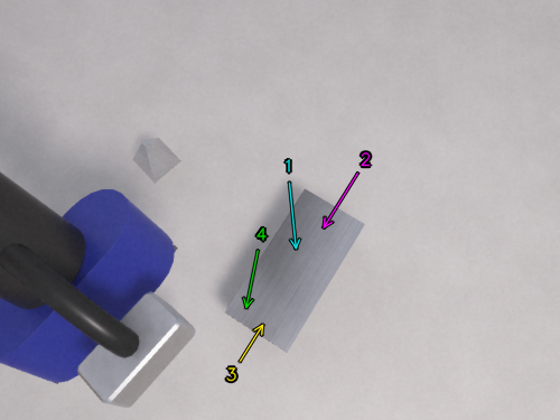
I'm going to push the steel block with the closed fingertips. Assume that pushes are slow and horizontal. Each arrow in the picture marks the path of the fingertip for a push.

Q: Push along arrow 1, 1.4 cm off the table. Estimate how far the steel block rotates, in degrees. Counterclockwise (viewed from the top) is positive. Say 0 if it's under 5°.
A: -15
